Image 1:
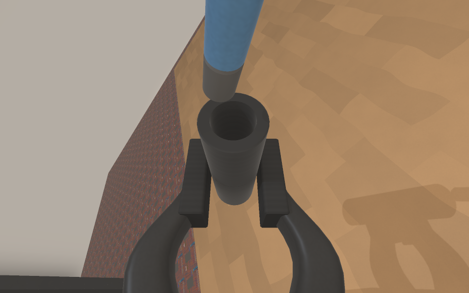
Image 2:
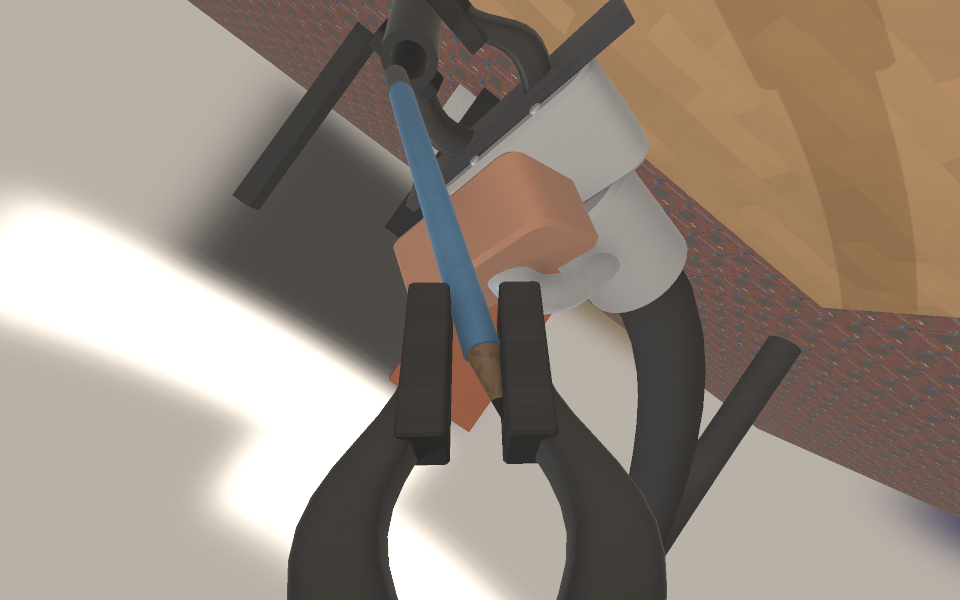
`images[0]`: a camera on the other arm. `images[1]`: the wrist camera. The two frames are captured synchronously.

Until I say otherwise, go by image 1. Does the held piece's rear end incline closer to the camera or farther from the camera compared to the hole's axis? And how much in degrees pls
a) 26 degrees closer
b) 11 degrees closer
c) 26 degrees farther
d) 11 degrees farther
b

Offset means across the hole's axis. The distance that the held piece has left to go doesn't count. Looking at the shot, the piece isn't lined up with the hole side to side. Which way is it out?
Left

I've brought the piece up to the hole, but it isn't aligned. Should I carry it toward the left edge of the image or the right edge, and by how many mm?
The right edge, 3 mm

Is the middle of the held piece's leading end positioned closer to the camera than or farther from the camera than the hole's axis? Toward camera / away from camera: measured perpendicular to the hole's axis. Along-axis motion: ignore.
farther

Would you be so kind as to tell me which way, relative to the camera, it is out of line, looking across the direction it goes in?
Away from the camera

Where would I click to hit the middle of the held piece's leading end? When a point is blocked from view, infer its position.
[218, 89]

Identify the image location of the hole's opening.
[233, 119]

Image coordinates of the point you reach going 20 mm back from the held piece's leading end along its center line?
[231, 15]

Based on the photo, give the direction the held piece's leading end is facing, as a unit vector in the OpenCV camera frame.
[-0.16, 0.26, 0.95]

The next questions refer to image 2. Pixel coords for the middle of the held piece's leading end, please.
[395, 75]

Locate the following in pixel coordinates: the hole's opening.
[409, 60]

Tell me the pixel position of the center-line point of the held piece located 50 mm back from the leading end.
[424, 167]

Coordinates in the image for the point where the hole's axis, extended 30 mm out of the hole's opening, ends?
[401, 107]

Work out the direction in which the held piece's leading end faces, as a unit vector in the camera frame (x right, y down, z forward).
[-0.26, -0.79, 0.55]

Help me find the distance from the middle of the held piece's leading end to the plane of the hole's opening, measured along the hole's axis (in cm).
0.9 cm

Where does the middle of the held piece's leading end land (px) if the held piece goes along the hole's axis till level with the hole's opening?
[397, 62]

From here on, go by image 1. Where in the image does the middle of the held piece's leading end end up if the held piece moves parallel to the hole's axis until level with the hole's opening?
[221, 112]
